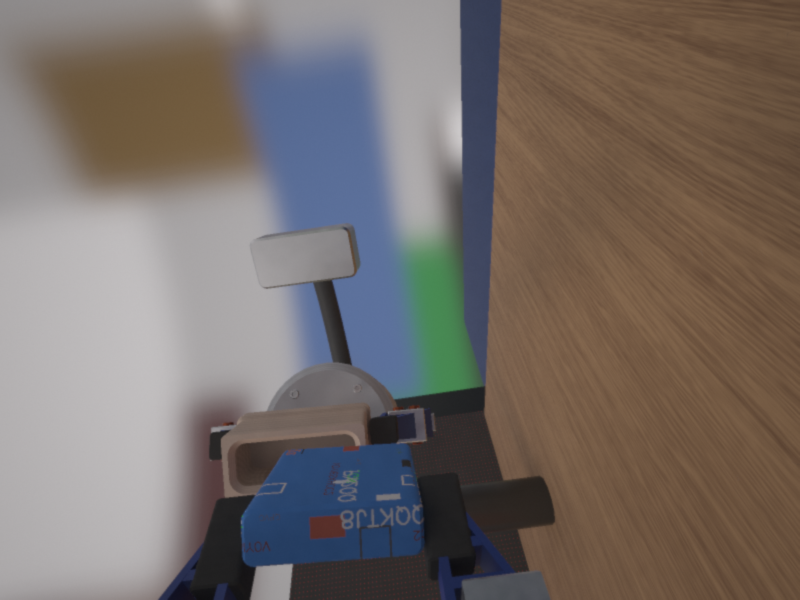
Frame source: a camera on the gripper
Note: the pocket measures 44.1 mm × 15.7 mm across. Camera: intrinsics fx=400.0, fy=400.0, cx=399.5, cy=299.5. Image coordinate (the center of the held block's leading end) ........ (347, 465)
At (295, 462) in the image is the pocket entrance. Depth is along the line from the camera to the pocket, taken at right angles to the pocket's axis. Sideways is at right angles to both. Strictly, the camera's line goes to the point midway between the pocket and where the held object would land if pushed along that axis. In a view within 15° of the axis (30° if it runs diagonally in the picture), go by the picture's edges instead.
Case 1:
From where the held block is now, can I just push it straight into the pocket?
Not yet. Shift the held block 17.2 mm left and 12.0 mm farther from the camera. Then guide it straight in.

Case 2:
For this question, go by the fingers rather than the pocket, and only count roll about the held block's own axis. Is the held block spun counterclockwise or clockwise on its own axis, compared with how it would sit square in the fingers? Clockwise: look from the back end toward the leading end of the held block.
Clockwise
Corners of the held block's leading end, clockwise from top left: (284, 451), (407, 444), (409, 479), (286, 487)
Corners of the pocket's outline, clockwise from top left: (232, 446), (354, 434), (357, 477), (235, 489)
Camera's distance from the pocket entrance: 16.2 cm

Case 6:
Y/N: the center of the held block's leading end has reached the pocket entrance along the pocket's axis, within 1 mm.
No
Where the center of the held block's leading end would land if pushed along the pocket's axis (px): (351, 447)
